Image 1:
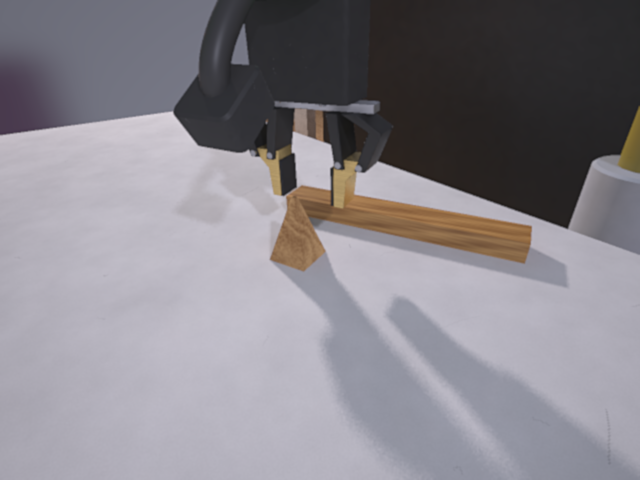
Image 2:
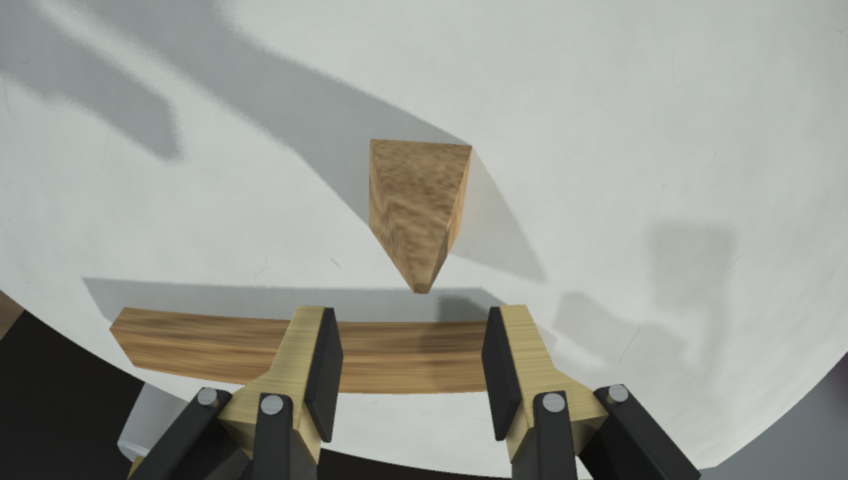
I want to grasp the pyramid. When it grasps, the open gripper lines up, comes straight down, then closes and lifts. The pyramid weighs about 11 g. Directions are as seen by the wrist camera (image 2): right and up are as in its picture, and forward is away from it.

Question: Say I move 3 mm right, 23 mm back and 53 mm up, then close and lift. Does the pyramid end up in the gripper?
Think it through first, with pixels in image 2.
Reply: Open fingertips: (331, 112) and (517, 113)
Their height above the table: 32 mm
Way in: clear.
Between the pads: nothing. They close 16 mm to the side of it.
Answer: No.

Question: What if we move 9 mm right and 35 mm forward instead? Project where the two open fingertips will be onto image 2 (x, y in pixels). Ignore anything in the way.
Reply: (385, 310) and (494, 308)

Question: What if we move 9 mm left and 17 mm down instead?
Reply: (313, 386) and (452, 388)

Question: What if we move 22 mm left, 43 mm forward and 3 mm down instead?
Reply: (309, 311) and (409, 312)

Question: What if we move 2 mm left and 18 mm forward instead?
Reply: (345, 319) and (470, 318)

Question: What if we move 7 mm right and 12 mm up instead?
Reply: (363, 289) and (511, 287)

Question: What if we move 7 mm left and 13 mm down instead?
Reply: (317, 373) and (458, 375)
